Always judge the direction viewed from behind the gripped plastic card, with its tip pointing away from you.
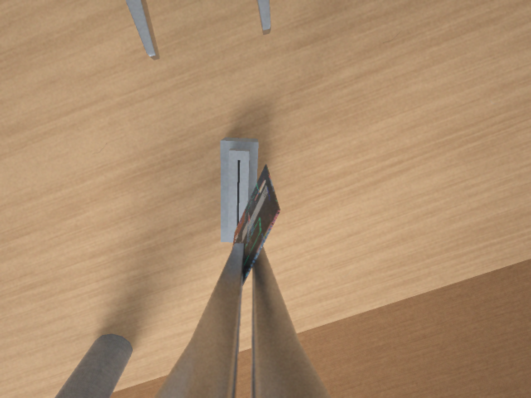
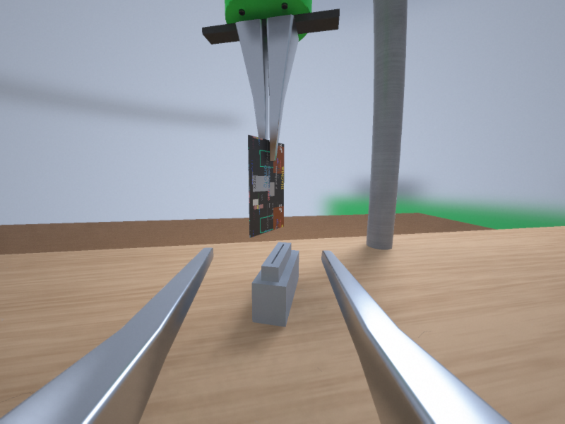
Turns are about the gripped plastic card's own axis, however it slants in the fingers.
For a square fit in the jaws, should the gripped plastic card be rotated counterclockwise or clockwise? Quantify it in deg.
21.5 degrees counterclockwise

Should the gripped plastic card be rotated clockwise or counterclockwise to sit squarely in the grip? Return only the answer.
counterclockwise

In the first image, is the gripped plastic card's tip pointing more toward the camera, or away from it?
away
